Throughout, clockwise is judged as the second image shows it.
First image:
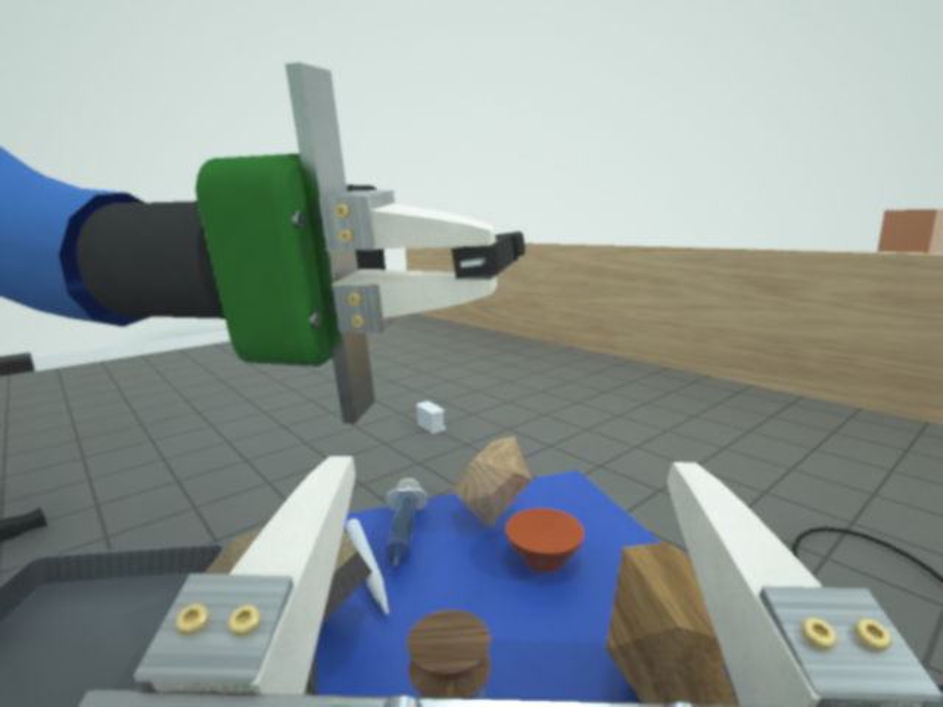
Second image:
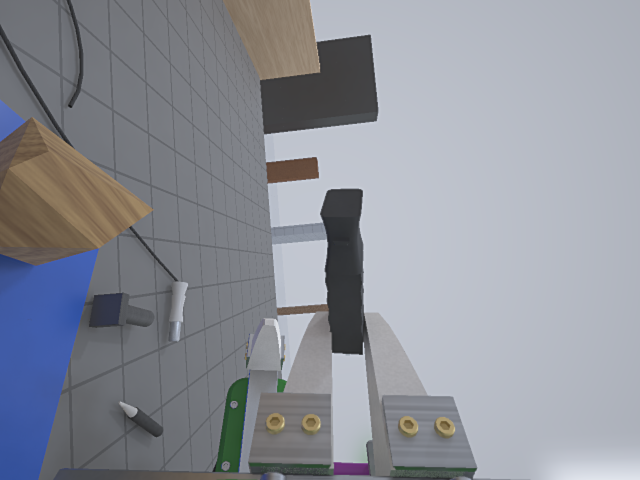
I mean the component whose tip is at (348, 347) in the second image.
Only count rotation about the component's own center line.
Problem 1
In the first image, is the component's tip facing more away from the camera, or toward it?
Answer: toward
